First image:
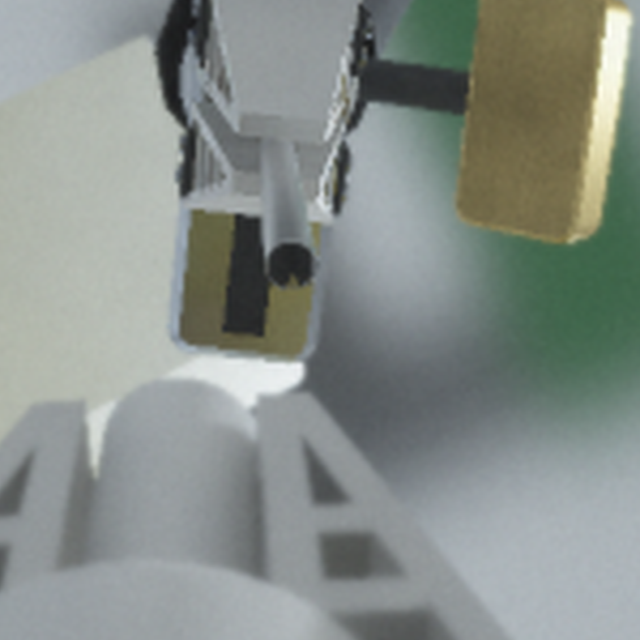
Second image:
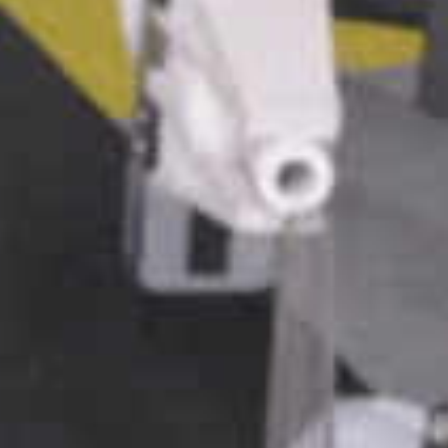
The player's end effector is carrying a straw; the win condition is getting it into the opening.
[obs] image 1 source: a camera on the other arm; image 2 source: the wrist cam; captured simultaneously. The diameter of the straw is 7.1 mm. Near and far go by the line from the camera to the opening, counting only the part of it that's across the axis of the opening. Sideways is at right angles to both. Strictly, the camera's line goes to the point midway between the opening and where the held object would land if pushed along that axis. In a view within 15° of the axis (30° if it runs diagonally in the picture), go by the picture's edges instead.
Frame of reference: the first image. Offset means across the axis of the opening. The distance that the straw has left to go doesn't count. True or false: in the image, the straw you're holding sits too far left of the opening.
False
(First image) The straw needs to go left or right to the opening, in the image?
Left
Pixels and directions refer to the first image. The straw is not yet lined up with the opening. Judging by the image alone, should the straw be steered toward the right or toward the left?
Toward the left
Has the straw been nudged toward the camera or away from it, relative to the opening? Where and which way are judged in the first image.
Away from it
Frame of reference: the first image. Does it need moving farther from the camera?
No.
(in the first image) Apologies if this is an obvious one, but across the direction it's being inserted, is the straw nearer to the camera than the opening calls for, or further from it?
further
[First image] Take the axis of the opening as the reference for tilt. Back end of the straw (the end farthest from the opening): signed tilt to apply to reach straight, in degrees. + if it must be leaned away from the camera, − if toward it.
-11°
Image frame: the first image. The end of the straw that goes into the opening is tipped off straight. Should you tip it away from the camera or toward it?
away
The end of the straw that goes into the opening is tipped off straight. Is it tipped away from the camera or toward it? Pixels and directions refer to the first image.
toward
